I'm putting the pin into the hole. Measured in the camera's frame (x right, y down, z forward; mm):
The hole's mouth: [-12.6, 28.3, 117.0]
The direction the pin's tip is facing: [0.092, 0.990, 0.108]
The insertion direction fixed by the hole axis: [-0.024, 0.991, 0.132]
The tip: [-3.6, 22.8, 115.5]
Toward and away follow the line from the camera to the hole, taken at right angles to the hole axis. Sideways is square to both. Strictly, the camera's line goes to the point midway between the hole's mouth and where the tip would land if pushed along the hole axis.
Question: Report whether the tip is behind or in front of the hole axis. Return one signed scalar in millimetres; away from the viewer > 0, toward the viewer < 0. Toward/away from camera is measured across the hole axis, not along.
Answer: -1.3
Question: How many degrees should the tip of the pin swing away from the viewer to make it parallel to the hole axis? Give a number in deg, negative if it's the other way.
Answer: 2
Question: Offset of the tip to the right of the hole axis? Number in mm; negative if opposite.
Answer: 8.8
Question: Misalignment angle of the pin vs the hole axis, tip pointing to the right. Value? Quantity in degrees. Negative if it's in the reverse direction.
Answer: 7
